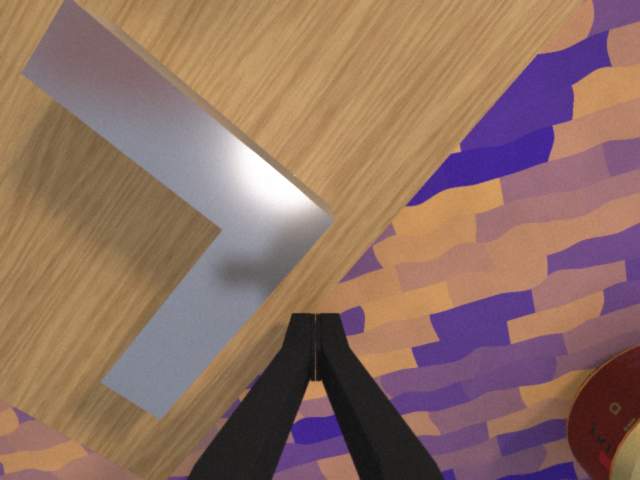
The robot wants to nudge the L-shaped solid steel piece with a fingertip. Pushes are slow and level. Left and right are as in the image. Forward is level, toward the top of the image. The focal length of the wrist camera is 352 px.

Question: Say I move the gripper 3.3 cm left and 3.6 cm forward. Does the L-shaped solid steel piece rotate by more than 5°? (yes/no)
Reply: no
